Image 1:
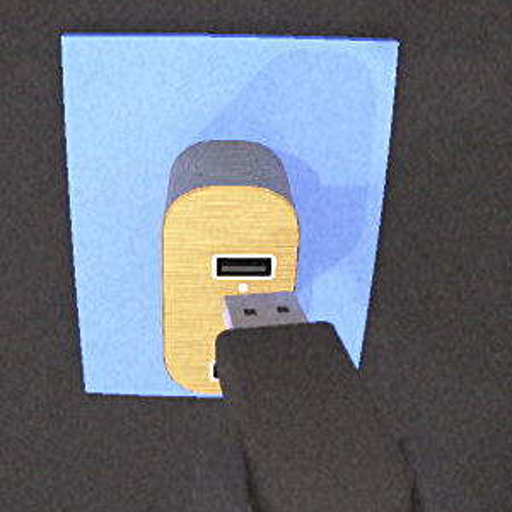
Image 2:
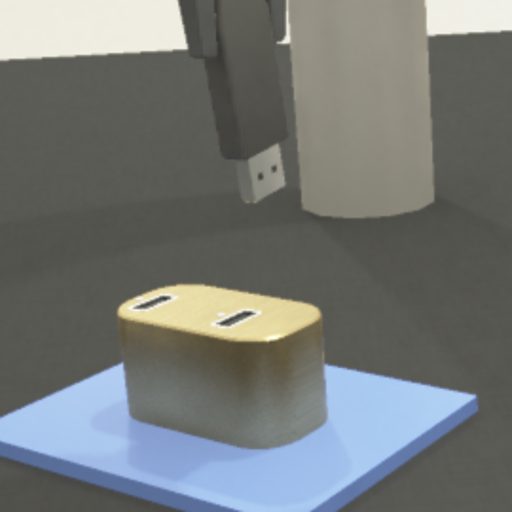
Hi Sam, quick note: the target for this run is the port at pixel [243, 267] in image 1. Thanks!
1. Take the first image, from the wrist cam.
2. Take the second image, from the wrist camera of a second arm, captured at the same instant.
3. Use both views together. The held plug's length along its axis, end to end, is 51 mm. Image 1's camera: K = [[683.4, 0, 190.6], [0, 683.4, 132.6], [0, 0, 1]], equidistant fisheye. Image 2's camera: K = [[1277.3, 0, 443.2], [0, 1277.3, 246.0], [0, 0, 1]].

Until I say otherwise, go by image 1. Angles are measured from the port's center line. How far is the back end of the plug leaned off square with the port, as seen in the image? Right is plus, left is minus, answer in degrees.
8°
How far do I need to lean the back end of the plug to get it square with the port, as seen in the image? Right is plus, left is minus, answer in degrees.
-8°
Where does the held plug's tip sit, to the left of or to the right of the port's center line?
right
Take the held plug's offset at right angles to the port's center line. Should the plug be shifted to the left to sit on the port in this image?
Yes
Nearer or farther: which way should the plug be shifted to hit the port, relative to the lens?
Farther
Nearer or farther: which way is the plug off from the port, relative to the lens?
Nearer
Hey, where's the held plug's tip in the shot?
(258, 303)
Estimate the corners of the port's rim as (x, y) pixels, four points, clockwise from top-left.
(216, 257), (272, 257), (271, 276), (215, 276)
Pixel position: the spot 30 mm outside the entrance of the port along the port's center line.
(251, 348)
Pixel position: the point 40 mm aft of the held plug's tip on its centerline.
(324, 475)
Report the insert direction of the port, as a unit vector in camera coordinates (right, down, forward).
[0.02, -0.32, 0.95]
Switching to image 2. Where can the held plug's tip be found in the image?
(263, 193)
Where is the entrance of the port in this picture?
(236, 318)
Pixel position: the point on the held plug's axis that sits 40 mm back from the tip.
(236, 34)
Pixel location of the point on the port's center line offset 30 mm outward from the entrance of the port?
(226, 206)
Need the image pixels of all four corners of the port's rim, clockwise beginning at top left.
(213, 324), (244, 310), (259, 312), (227, 327)
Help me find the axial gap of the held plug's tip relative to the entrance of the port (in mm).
34.7 mm
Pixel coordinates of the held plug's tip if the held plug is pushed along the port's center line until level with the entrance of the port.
(274, 326)
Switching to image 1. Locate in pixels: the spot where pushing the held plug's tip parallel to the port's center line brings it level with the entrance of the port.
(248, 214)
